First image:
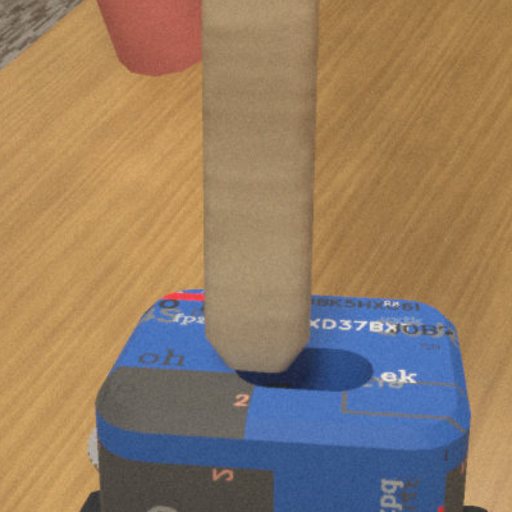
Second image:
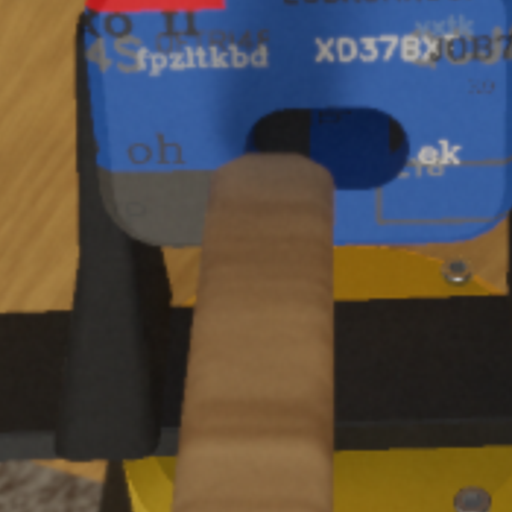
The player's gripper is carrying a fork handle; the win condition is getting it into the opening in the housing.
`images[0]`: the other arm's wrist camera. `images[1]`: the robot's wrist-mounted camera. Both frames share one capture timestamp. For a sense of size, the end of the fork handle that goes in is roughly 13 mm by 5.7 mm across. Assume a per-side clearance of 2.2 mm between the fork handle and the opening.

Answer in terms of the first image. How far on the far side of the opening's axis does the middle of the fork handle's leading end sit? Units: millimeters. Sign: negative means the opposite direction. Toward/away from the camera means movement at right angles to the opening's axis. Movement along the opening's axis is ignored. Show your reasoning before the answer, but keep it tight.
The first image: leading end at (257, 364), opening at (304, 367)
The second image: leading end at (272, 167), opening at (326, 149)
Let g be the gap along the axis, d the offset away from the first image's camera, and s the offset to the right in the first image
s ≈ -5.9 mm
In the first image it looks 0.3 mm out along the axis: 0.86 g + 0.51 d + 0.02 s = 0.3
In the second image it looks 2.0 mm out along the axis: 0.49 g - 0.86 d - 0.14 s = 2.0
Solving: g = 1.0 mm, d = -0.8 mm
So: -0.8
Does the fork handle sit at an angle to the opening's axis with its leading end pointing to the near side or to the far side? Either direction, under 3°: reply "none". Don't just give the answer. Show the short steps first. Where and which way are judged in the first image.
If it were straight, the fork handle would be seen about 59° from end-on
It's seen about 60° from end-on
Its rear end leans 60 - 59 = 1° to the far side, so its leading end points to the near side
So: none
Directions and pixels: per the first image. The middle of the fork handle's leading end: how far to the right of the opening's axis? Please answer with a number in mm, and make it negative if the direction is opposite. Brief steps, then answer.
Leading end at (257, 364), opening at (304, 367)
Gap along the axis ≈ 1.0 mm
Pushed straight in, it lands at (257, 371)
Its miss has a component of 47.1 px left
Scale that way ≈ 8.0 px/mm
Offset = 47.1 / 8.0 = 5.9 mm
So: -5.9
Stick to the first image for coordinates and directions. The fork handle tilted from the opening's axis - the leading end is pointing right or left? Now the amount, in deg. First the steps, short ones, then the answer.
Leading end at (257, 364)
30 mm back along its center line: (259, 131)
If it were straight, that would be at (257, 131)
The difference has a component of 1.7 px right
At about 8.74 px/mm, that's 1.7 / 8.74 = 0.2 mm
Its rear end leans asin(0.2 / 30) = 0° that way
So: 0°
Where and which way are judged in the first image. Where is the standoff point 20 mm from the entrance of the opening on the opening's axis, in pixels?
(306, 218)
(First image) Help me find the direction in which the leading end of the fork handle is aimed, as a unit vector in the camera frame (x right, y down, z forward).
[-0.03, 0.96, 0.27]
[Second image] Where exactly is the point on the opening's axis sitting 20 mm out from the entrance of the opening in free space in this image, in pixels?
(324, 251)
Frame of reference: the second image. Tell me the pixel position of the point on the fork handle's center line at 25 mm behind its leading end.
(264, 298)
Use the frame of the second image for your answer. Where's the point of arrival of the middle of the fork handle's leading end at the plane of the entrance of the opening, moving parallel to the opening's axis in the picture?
(272, 162)
